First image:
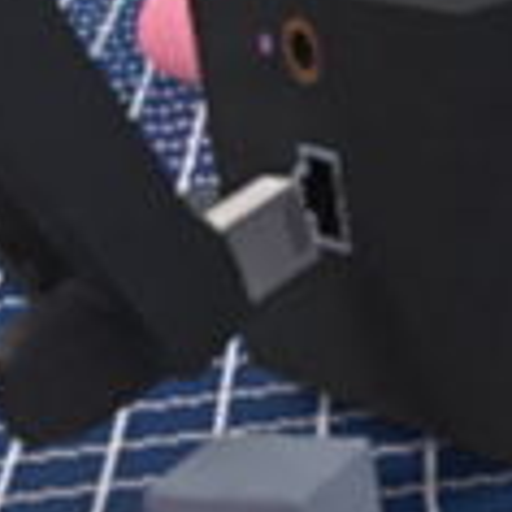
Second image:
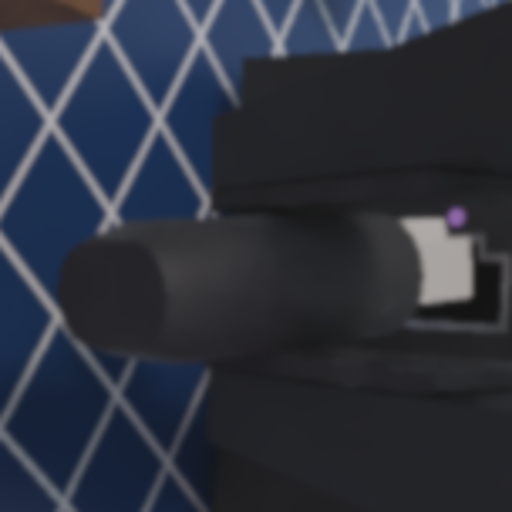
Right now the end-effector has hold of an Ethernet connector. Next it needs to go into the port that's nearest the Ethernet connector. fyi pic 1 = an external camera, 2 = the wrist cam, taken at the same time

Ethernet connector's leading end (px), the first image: [293, 215]
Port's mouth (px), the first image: [324, 198]
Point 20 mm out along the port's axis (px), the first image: [201, 239]
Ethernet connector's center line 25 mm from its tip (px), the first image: [159, 304]
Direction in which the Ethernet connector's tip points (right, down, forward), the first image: [0.71, -0.52, 0.47]
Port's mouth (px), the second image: [453, 291]
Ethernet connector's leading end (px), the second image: [429, 267]
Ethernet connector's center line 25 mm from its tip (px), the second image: [297, 279]
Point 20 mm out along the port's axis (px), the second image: [388, 279]
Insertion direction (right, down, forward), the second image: [0.68, 0.09, 0.73]
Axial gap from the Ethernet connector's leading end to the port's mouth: 4 mm
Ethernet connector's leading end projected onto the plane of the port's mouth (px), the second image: [441, 269]
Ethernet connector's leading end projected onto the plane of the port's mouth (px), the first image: [316, 208]
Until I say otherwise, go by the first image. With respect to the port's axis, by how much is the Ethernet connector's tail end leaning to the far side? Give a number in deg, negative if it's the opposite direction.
-4
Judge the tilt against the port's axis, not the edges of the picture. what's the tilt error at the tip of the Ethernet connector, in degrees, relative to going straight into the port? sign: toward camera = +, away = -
-4°
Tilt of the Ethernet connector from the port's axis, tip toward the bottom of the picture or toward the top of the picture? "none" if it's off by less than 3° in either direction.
Up
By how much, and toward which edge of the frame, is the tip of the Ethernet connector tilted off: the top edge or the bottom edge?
13° toward the top edge
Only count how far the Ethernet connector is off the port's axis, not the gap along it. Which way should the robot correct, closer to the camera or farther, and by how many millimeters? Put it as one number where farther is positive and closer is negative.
-3 mm
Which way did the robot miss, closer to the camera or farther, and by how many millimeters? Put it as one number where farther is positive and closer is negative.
+3 mm
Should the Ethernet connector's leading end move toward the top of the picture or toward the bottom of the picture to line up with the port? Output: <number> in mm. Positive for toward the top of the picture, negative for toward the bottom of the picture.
1
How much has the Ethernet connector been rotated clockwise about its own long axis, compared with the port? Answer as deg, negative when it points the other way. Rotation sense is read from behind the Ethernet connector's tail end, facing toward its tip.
-1
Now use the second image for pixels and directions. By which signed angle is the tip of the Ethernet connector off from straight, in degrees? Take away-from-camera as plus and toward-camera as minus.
-10°
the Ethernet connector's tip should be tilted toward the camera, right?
no
